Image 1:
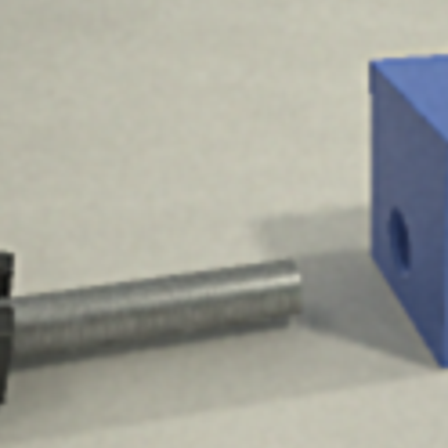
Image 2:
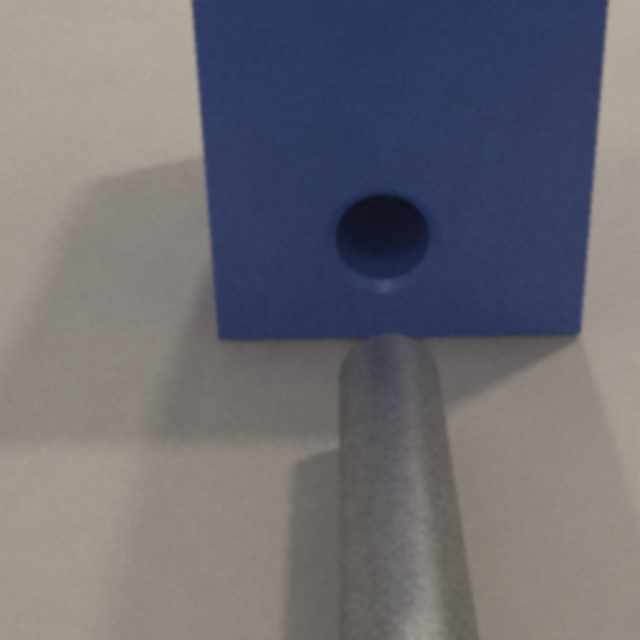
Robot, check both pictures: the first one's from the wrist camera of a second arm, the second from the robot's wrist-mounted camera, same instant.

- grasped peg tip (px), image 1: (295, 286)
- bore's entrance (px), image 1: (399, 242)
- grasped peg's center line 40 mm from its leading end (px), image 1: (82, 317)
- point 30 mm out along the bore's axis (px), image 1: (250, 262)
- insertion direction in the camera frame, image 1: [0.94, -0.13, 0.33]
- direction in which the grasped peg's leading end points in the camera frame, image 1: [0.93, -0.13, 0.34]
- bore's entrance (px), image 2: (382, 241)
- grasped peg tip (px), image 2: (388, 377)
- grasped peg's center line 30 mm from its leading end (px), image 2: (402, 559)
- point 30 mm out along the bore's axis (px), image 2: (390, 366)
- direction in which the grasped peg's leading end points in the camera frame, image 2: [-0.01, -0.44, 0.90]
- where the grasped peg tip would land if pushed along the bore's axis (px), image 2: (383, 288)
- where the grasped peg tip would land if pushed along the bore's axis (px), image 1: (399, 271)
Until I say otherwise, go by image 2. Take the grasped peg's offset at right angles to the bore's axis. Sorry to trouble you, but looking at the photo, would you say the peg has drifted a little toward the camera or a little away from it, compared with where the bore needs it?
away
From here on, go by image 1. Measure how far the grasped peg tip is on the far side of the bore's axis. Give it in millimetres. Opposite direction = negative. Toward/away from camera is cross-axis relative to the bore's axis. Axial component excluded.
3.2
